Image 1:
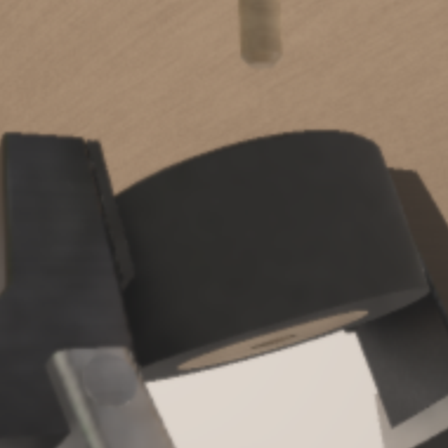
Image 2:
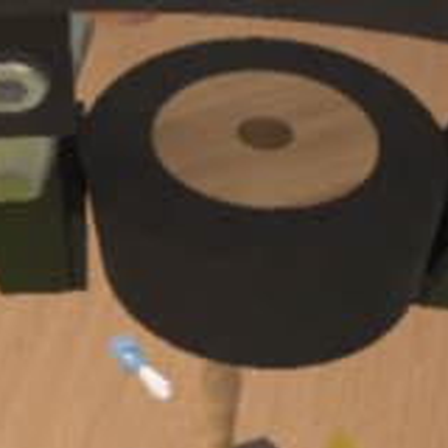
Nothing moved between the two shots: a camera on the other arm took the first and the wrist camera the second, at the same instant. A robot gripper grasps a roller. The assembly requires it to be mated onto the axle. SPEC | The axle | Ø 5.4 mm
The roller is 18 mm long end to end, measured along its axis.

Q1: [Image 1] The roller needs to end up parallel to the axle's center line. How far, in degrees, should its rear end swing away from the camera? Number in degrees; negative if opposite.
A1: 12

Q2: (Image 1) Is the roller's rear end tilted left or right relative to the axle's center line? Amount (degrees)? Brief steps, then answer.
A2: Leading end at [231, 199]
10 mm back along its center line: [254, 277]
If it were straight, that would be at [231, 282]
The difference has a component of 23.8 px right
At about 8.3 px/mm, that's 23.8 / 8.3 = 2.9 mm
Its rear end leans asin(2.9 / 10) = 17° that way, so its leading end points left
=> right, 17°
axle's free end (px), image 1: [262, 65]
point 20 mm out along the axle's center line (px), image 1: [265, 225]
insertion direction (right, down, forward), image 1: [0.00, -1.00, 0.00]
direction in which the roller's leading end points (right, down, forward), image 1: [-0.24, -0.94, 0.25]
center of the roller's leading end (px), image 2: [261, 245]
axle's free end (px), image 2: [222, 365]
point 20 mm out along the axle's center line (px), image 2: [237, 229]
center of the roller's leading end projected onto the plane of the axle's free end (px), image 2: [247, 355]
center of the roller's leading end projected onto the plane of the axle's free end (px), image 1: [228, 65]

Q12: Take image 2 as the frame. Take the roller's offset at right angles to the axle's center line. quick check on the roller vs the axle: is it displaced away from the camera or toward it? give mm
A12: away from the camera, 3.0 mm

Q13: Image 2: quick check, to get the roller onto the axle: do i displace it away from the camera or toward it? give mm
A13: toward the camera, 3.0 mm

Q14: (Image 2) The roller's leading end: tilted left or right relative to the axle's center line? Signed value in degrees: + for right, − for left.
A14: 3

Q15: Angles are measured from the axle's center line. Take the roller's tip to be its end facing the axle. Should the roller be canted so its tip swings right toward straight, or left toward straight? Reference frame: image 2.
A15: Left
